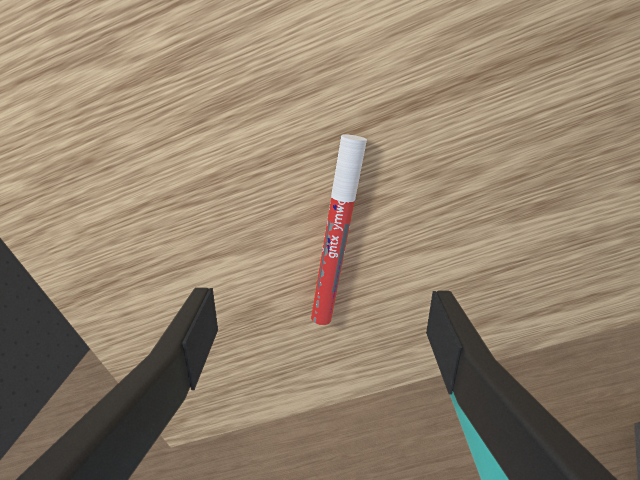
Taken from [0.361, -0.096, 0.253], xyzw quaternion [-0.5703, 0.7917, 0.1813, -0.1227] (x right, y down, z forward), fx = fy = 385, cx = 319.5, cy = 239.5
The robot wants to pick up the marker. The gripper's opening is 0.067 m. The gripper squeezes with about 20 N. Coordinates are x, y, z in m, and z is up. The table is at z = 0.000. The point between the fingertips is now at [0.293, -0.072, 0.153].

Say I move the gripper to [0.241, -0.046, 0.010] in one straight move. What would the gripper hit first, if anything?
Nothing

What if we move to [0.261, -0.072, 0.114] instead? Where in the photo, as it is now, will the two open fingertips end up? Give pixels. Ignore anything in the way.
[269, 314] and [421, 316]

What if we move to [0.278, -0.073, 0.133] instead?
[248, 309] and [425, 311]
